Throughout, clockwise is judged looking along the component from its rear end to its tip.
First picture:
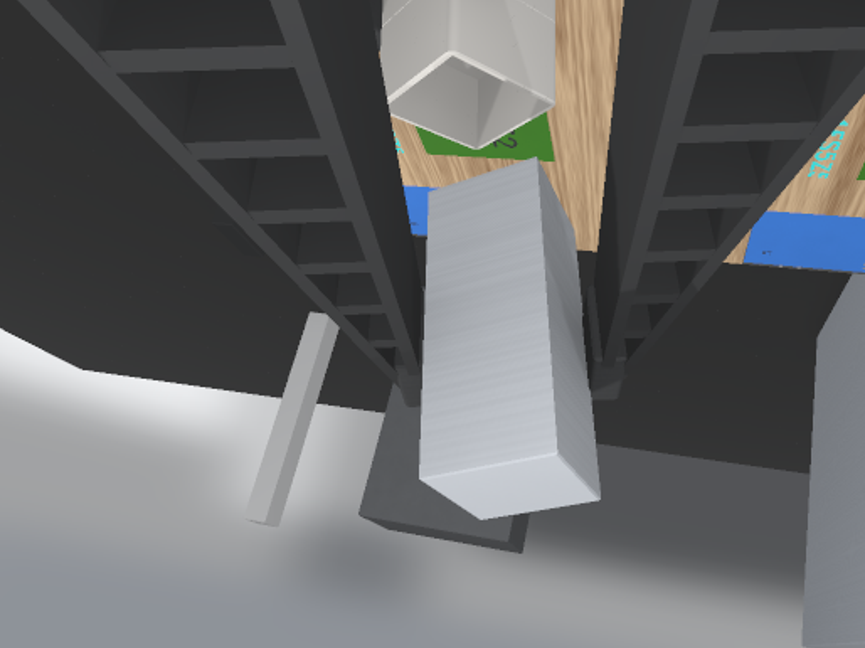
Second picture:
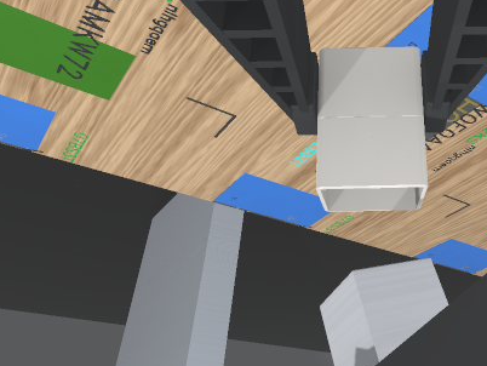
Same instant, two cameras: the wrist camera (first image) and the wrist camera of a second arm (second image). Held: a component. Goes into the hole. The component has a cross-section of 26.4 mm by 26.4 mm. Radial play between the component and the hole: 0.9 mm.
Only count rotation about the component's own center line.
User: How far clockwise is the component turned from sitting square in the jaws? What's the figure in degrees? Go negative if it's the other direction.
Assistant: -21
